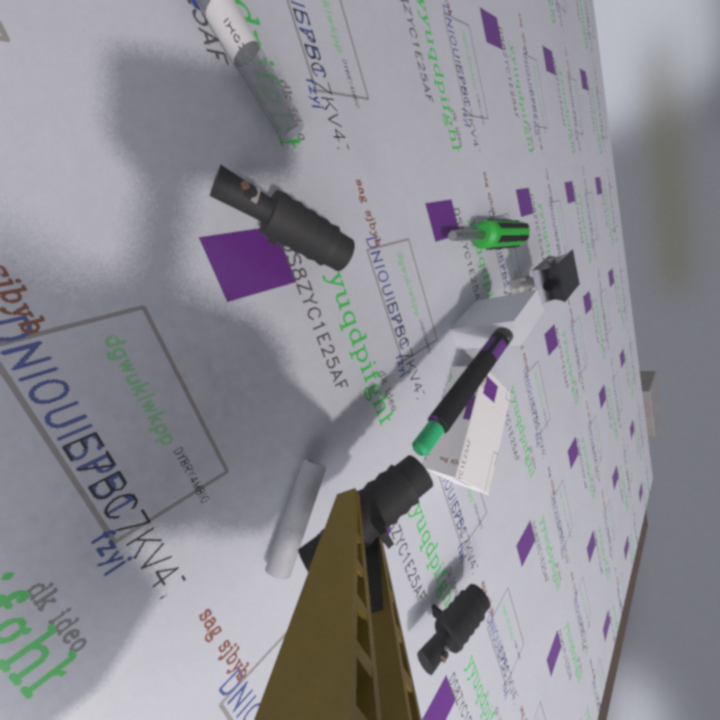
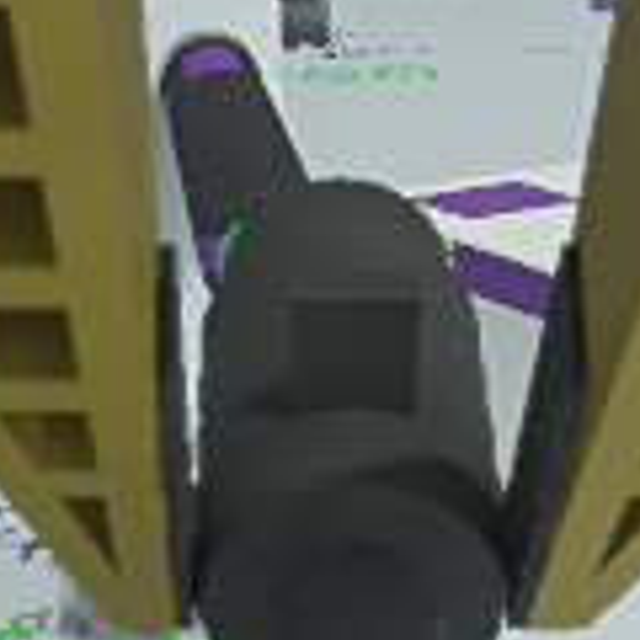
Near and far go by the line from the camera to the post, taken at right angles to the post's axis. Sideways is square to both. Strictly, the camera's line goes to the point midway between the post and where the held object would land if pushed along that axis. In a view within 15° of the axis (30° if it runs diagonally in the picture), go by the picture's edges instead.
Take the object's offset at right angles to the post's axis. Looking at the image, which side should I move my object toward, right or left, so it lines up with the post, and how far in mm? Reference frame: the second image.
Left, 4.3 mm
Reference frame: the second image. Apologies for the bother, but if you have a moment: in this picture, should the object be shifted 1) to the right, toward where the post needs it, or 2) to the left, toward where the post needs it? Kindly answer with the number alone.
2
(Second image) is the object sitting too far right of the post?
yes
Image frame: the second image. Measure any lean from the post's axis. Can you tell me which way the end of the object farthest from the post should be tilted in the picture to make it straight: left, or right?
Right
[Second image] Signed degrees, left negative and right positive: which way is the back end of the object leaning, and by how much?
-10°
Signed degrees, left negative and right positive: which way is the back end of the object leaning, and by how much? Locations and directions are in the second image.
-10°
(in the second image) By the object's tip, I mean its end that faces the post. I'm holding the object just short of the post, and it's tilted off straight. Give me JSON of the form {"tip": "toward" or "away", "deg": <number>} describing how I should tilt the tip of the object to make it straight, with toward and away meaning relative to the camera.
{"tip": "away", "deg": 13}
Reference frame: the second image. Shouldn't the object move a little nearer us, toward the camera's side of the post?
No
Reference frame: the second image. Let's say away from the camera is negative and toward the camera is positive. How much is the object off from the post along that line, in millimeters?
+3.8 mm
